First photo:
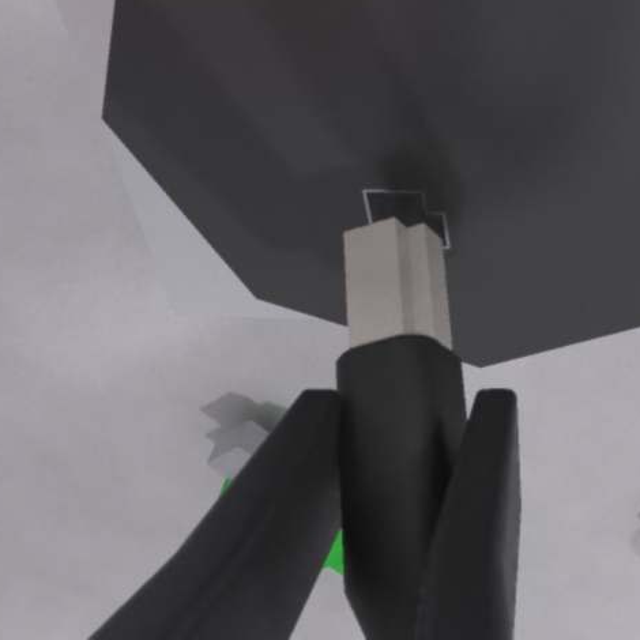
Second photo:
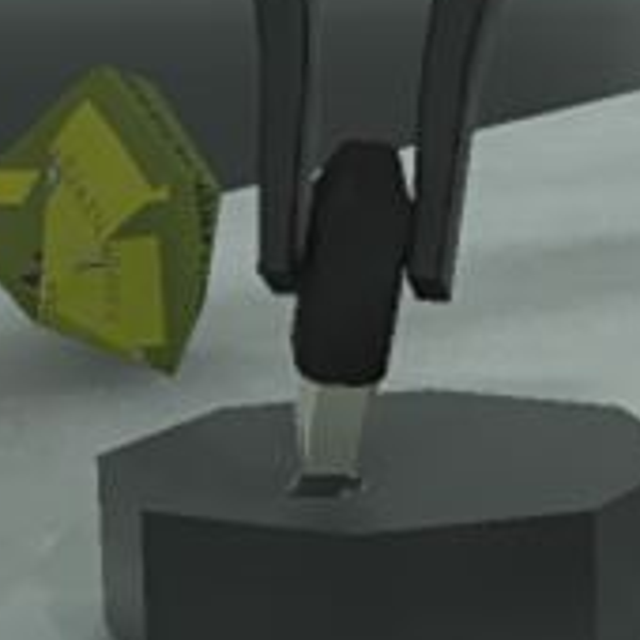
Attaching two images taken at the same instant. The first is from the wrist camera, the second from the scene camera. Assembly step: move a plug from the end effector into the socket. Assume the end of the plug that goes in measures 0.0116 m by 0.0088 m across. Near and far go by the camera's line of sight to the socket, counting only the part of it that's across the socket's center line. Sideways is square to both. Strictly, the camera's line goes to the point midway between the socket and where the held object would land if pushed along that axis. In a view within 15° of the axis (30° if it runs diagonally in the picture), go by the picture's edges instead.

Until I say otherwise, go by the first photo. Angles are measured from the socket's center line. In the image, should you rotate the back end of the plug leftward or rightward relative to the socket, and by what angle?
Leftward, 20°

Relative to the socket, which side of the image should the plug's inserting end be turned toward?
Right

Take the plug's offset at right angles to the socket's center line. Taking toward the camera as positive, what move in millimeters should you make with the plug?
-1.7 mm

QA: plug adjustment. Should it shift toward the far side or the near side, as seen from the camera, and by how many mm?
Far side, 1.7 mm

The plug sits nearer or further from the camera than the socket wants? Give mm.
Nearer, 1.7 mm.

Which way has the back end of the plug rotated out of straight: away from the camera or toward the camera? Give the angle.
Away from the camera, 16°

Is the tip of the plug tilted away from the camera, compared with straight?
No

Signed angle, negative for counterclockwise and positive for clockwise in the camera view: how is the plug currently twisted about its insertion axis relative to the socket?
-16°

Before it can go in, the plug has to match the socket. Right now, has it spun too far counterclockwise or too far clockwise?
counterclockwise

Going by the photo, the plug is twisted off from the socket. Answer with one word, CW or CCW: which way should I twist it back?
CW
